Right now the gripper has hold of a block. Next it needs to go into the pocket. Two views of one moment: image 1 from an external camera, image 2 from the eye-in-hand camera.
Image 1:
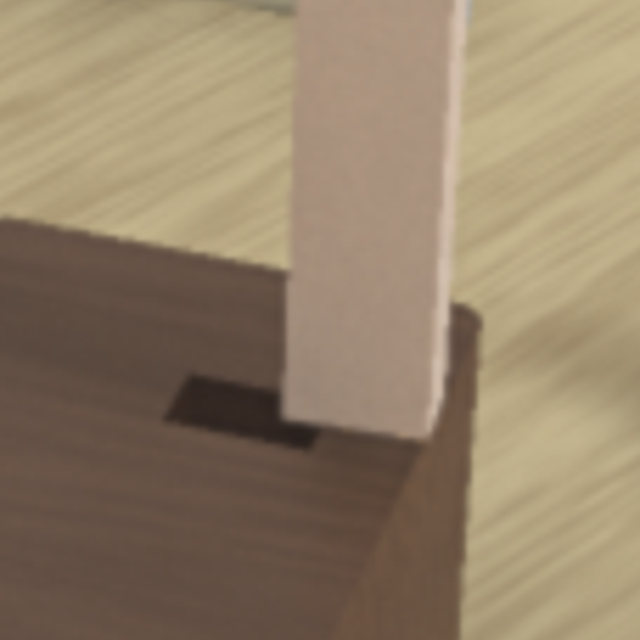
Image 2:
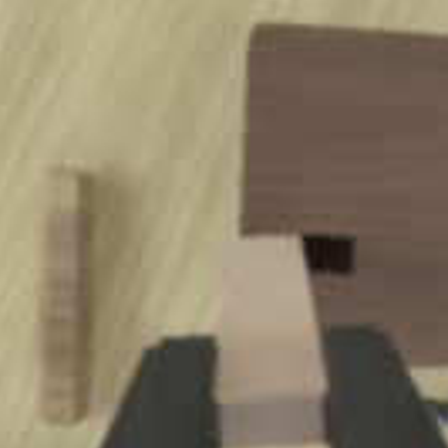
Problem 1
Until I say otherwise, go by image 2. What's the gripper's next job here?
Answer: Turn the block 4.6 degrees clockwise, as seen from its rear end. Move the block 11.7 mm right and 2.9 mm to the far side. Then slide it straight in.
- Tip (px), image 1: (363, 411)
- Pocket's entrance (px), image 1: (248, 412)
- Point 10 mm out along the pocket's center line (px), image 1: (251, 329)
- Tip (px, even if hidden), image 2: (266, 253)
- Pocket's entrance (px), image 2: (320, 254)
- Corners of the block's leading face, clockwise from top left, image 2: (235, 240), (295, 237), (296, 266), (236, 269)
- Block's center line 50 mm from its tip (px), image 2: (268, 328)
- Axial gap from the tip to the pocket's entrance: 3.4 mm
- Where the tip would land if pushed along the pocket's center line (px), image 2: (266, 249)
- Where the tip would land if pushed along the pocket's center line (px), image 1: (362, 439)
